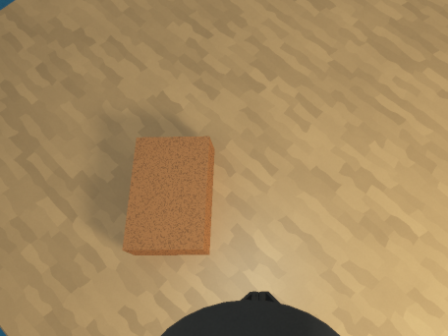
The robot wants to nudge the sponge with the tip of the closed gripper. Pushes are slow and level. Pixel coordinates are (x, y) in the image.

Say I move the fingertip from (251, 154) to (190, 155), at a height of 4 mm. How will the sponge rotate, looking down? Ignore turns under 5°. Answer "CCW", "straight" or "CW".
CCW
